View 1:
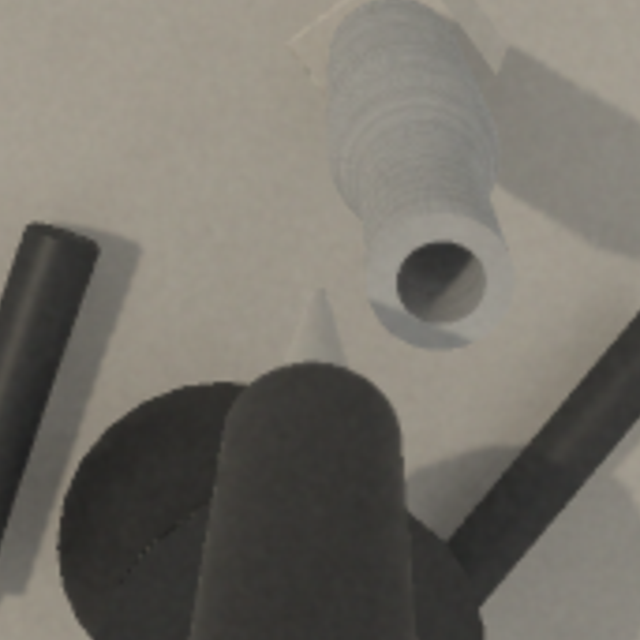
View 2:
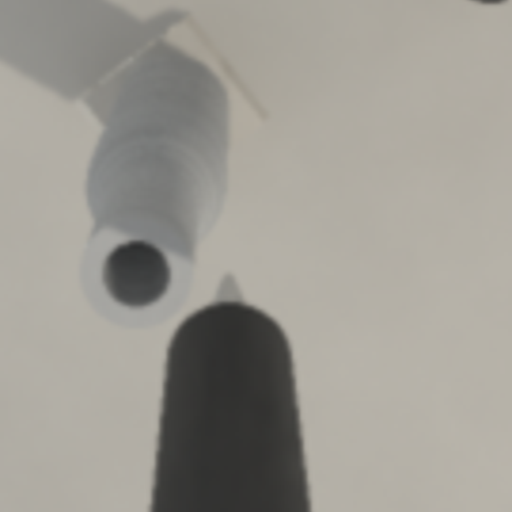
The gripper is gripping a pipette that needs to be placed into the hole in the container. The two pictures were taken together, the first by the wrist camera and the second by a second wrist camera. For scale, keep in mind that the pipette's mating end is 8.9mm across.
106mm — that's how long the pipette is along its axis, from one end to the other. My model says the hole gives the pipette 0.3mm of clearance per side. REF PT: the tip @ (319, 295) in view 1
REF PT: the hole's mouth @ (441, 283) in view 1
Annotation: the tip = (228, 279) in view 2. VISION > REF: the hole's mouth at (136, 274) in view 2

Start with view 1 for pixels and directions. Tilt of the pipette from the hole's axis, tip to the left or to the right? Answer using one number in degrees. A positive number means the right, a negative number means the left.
1
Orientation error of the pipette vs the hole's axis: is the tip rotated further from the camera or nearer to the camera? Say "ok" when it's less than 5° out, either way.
ok
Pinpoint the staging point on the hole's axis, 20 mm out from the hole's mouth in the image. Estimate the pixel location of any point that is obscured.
(456, 360)
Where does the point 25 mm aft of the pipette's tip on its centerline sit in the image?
(314, 401)
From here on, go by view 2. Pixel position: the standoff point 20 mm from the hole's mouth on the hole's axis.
(125, 320)
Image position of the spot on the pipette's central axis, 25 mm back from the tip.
(229, 340)
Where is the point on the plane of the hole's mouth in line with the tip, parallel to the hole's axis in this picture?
(228, 271)
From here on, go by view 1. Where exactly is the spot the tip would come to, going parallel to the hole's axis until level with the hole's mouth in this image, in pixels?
(319, 283)
